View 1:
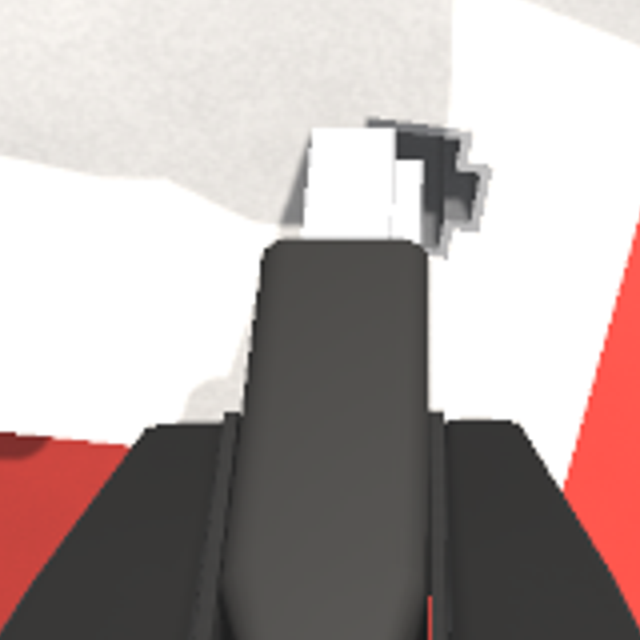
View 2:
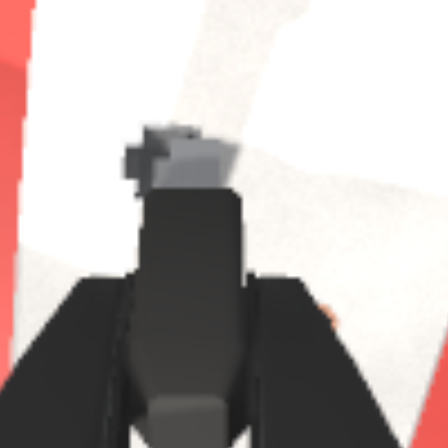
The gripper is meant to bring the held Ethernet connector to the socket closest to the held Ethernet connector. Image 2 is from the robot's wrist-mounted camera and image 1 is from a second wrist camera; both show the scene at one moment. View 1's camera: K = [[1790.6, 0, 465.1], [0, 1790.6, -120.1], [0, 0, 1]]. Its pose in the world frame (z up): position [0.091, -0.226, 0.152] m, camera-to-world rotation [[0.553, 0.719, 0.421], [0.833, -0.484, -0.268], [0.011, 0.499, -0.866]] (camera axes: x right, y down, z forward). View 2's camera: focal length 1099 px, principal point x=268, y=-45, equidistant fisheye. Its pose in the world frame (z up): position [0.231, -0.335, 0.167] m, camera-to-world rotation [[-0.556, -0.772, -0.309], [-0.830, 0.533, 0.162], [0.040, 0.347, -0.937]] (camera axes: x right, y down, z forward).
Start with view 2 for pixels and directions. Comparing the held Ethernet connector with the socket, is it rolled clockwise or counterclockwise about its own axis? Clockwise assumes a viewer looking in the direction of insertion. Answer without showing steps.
Counterclockwise
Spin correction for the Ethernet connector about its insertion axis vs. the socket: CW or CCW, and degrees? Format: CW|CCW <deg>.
CW 9.1
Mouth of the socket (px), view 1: x=408, y=189
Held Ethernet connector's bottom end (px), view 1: x=355, y=181
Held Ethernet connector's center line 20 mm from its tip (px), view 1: x=343, y=356
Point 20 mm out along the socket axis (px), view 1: x=403, y=365
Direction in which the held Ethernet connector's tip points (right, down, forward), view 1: [-0.01, -0.50, 0.87]
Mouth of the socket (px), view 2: x=164, y=166
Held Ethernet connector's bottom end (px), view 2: x=195, y=173
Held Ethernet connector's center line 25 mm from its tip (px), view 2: x=192, y=281
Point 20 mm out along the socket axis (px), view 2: x=157, y=249
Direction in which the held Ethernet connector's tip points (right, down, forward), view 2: [-0.04, -0.35, 0.94]
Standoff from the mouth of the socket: 0.02 cm
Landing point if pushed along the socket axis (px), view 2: x=195, y=172
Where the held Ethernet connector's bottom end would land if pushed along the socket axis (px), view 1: x=355, y=179
